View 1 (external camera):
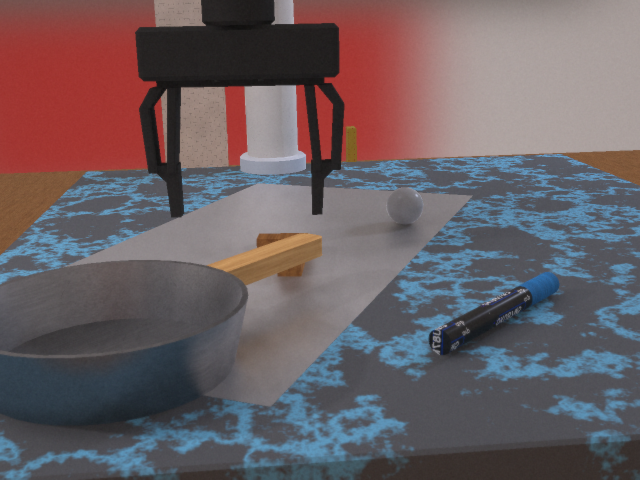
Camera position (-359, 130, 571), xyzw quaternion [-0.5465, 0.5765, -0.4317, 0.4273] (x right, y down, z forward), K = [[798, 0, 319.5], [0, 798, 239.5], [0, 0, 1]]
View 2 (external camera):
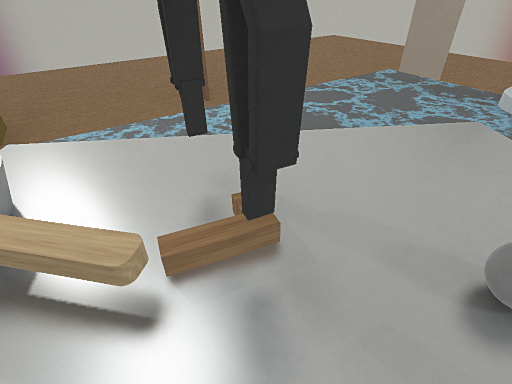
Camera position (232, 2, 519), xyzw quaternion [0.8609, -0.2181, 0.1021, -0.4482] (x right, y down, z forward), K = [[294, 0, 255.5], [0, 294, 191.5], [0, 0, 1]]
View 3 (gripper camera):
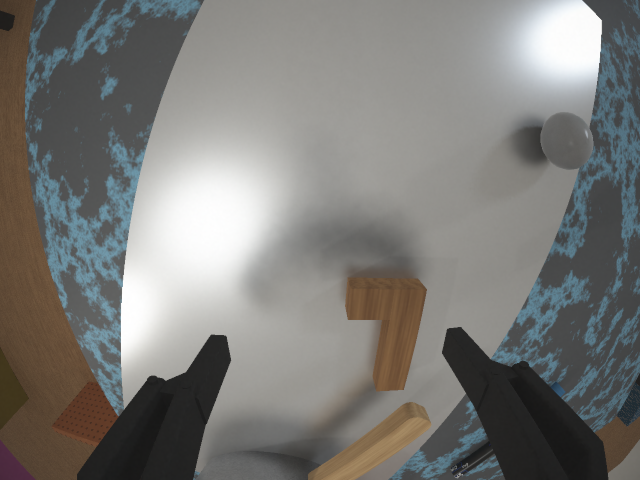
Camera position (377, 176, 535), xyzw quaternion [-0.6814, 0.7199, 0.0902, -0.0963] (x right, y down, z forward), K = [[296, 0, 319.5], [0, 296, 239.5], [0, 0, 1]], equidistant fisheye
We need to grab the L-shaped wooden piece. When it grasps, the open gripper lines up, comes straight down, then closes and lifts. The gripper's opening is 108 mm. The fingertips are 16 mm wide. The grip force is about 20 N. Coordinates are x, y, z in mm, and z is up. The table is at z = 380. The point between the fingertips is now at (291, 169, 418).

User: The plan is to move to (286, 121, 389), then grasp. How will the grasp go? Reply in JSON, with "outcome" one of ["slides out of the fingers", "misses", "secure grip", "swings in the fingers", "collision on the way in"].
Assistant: {"outcome": "secure grip"}

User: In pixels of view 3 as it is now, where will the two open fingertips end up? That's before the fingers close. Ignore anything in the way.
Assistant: (325, 324) and (491, 311)

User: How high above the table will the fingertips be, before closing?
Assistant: 9 mm
